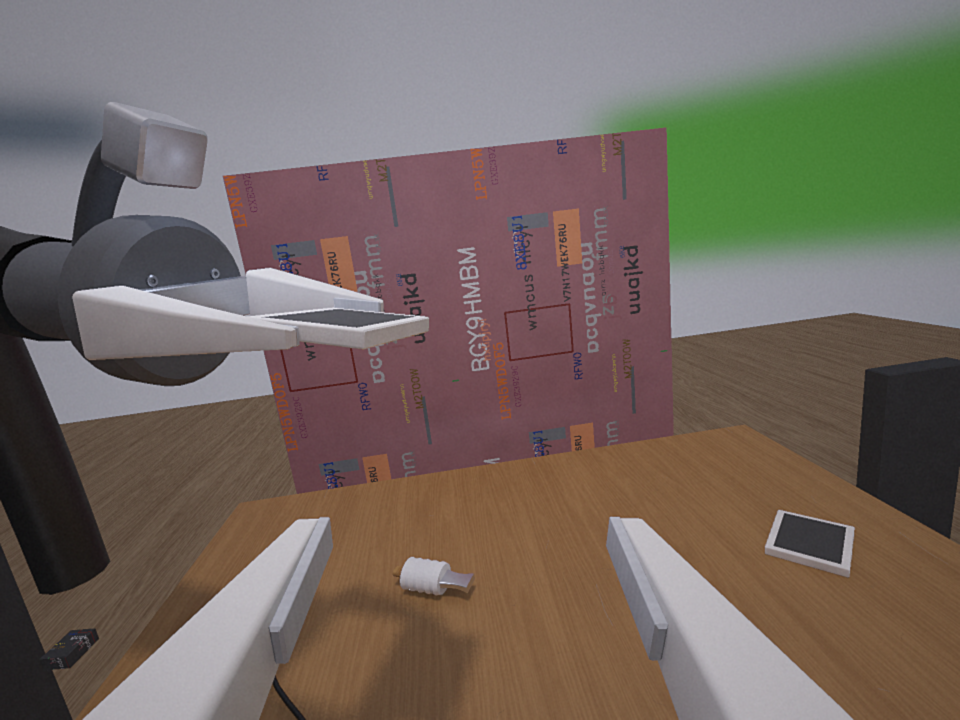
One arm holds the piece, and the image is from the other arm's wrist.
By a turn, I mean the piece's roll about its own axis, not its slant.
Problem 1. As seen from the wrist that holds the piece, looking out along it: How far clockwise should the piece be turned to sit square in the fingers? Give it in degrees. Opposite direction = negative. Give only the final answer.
5.8
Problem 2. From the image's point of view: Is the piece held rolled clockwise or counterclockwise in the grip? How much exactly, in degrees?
Clockwise, 5.8 degrees
